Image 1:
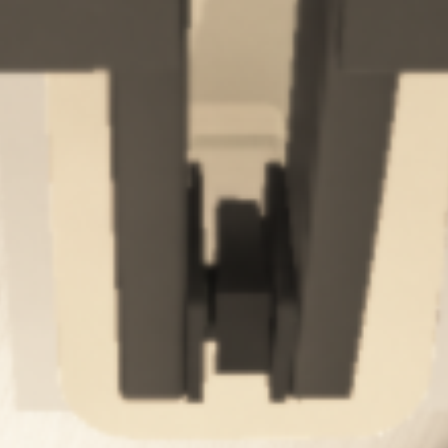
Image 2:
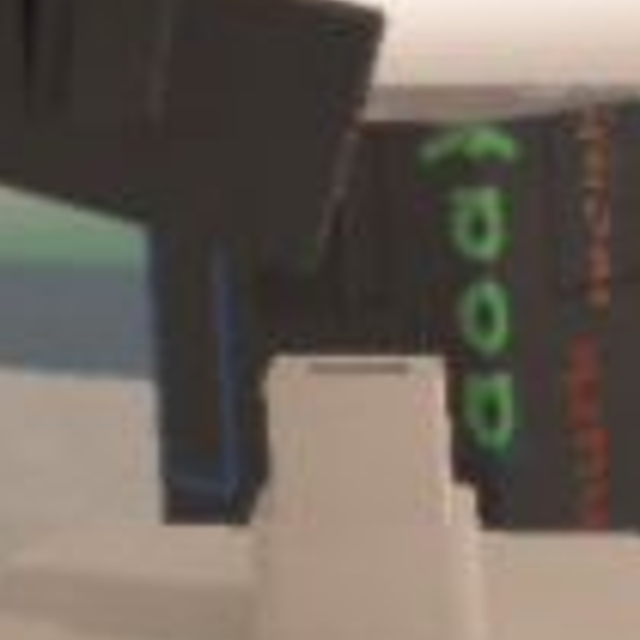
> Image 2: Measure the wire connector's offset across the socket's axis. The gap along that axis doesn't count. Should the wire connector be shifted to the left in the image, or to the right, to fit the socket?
It should be shifted to the right.
